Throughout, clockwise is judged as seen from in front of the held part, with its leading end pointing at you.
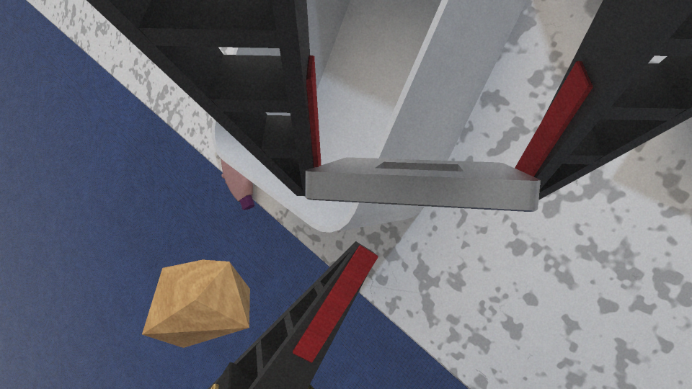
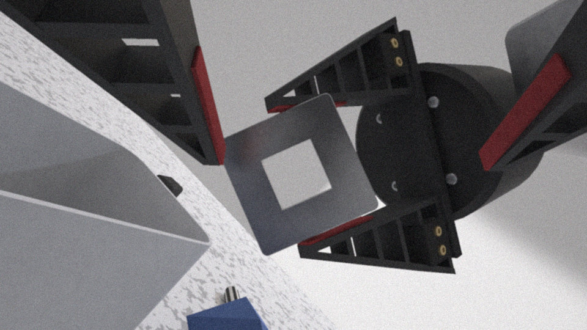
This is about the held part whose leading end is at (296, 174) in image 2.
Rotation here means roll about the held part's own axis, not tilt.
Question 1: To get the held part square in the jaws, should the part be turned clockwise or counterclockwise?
Clockwise
